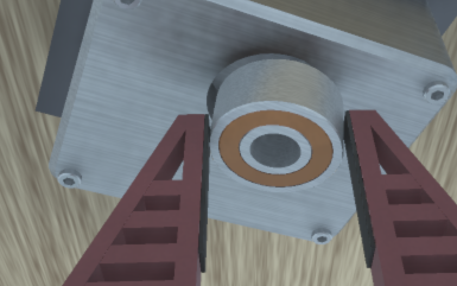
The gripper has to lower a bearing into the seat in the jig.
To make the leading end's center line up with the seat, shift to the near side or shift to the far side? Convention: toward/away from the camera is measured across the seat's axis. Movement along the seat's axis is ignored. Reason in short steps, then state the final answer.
Leading end at [279, 107], seat at [268, 102]
Gap along the axis ≈ 4.8 mm
Pushed straight in, it lands at [278, 92]
Its miss has a component of 9.5 px to the near side
Scale that way ≈ 3.52 px/mm
Offset = 9.5 / 3.52 = 2.7 mm
Final answer: Far side
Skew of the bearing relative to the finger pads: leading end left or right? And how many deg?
7° right
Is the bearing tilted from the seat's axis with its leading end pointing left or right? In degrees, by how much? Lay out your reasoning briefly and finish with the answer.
Leading end at [279, 107]
10 mm back along its center line: [276, 144]
If it were straight, that would be at [282, 143]
The difference has a component of 6.3 px left
At about 5.2 px/mm, that's 6.3 / 5.2 = 1.2 mm
Its tail end leans asin(1.2 / 10) = 7° that way, so its leading end points right
Final answer: 7° right
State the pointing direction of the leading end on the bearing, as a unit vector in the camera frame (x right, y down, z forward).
[0.10, -0.70, 0.70]
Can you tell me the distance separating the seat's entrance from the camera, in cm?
13.5 cm
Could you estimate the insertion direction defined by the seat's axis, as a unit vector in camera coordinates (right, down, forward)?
[-0.02, -0.69, 0.73]
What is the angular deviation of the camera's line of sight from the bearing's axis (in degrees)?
44
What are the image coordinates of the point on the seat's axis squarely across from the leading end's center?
[269, 118]
